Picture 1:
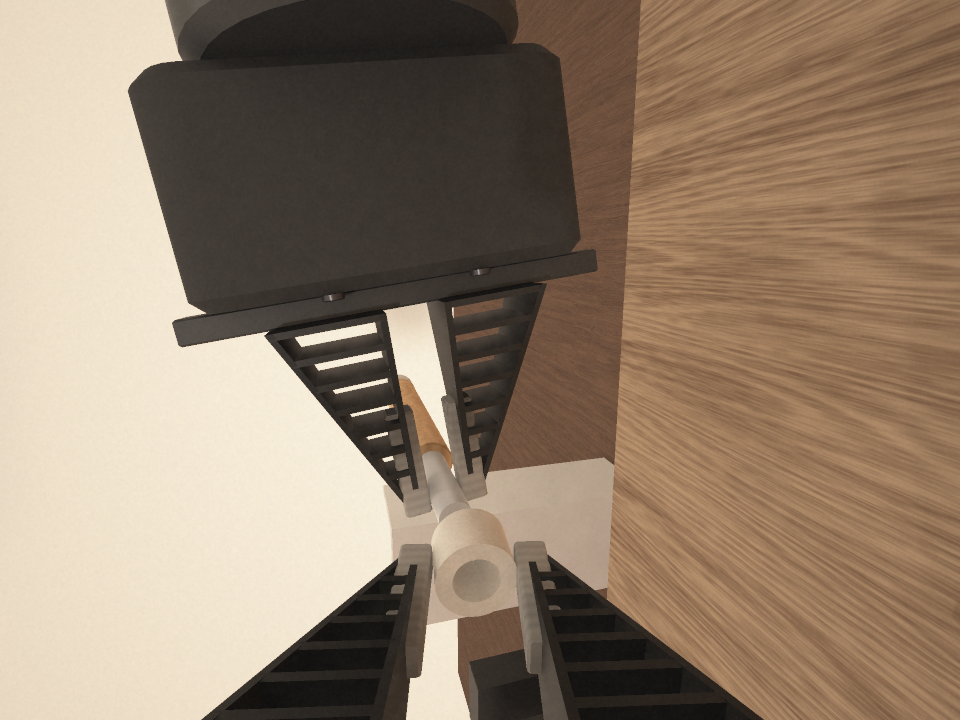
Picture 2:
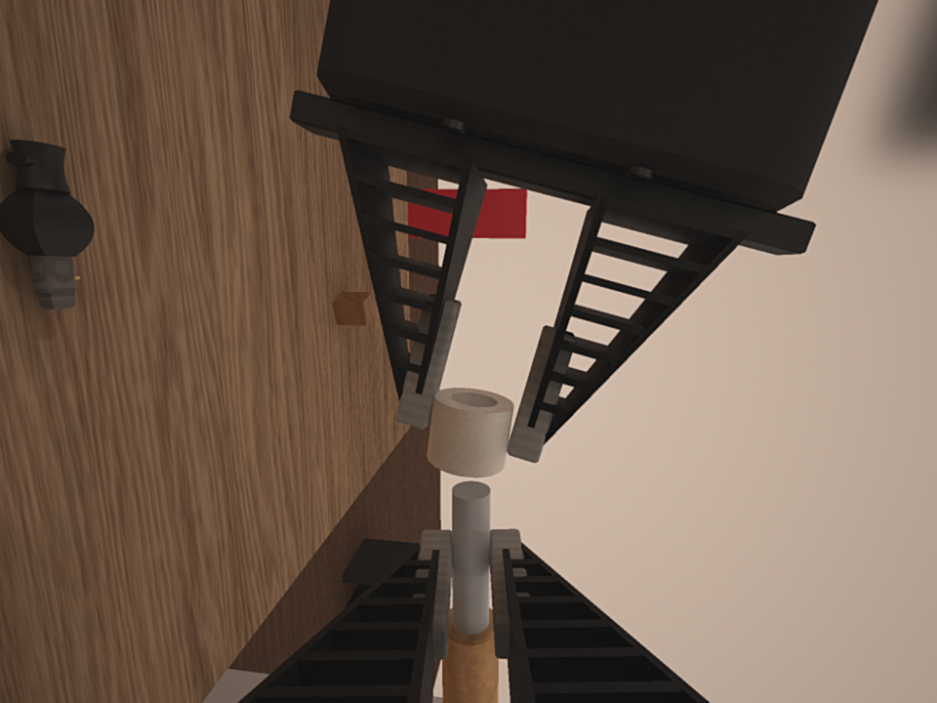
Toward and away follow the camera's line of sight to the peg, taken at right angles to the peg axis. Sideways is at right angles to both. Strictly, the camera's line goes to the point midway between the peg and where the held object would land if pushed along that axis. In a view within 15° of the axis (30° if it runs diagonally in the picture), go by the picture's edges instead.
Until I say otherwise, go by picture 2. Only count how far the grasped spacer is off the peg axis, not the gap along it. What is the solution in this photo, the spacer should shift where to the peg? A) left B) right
B
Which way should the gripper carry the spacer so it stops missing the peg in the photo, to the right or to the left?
It should carry it to the right.
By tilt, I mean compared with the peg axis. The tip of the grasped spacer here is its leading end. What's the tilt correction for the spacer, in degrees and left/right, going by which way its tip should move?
7° right
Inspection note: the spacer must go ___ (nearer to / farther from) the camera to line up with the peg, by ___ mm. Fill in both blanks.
Nearer to, 3.3 mm
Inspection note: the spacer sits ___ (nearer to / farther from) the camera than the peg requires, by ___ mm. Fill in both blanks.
Farther from, 3.3 mm
